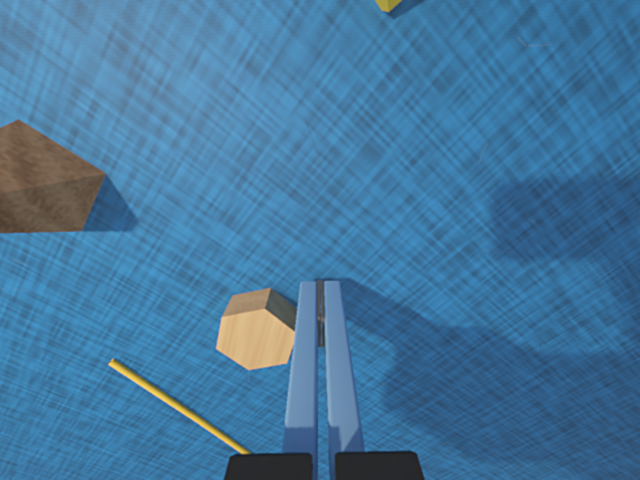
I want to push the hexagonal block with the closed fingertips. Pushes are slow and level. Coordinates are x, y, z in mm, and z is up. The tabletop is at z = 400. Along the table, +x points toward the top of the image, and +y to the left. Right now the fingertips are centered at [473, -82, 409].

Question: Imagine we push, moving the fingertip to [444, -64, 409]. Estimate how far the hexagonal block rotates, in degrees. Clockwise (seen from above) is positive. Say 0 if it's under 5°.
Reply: 38

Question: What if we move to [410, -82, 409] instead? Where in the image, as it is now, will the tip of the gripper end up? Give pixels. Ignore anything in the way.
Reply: [320, 374]

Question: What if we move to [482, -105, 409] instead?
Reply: [363, 279]

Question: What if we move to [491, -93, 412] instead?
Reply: [342, 268]

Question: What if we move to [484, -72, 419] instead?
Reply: [299, 286]

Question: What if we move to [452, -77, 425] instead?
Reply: [309, 346]
